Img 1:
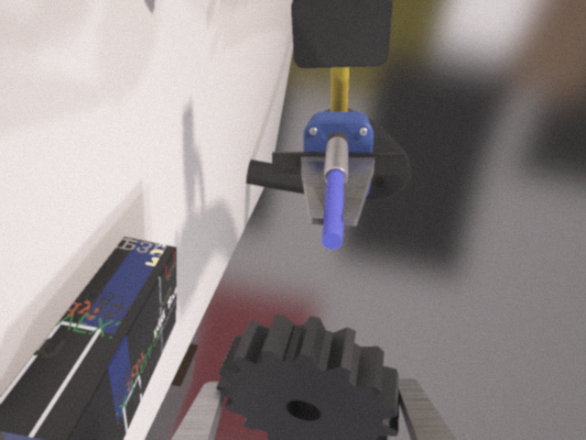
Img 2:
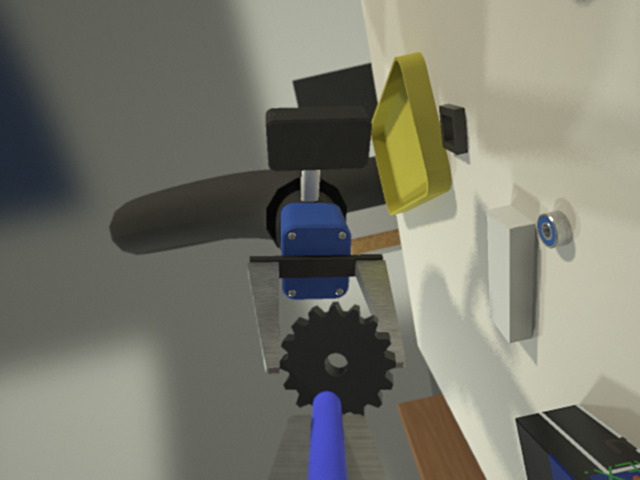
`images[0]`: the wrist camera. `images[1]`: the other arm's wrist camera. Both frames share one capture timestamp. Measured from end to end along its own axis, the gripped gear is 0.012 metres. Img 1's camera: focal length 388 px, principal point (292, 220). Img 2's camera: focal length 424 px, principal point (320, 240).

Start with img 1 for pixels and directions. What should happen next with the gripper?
Tilt the gripped gear's tail end 7° right, pivoting on its leading end. Move the gripped gear 4.0 mm right and 6.9 mm to the near side. Then slide it straight on.
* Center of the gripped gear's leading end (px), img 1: (311, 373)
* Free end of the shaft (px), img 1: (332, 241)
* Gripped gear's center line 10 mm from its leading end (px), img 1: (304, 403)
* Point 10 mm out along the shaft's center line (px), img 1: (331, 257)
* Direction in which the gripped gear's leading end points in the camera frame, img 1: [0.24, -0.57, 0.78]
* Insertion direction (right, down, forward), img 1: [0.11, -0.58, 0.81]
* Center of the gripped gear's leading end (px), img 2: (336, 364)
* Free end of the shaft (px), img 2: (326, 405)
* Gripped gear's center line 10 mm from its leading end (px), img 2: (338, 358)
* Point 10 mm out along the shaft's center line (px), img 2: (326, 392)
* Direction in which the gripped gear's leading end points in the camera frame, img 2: [-0.14, 0.04, -0.99]
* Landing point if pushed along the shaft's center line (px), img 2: (340, 426)
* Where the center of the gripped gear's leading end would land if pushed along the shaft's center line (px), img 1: (321, 253)
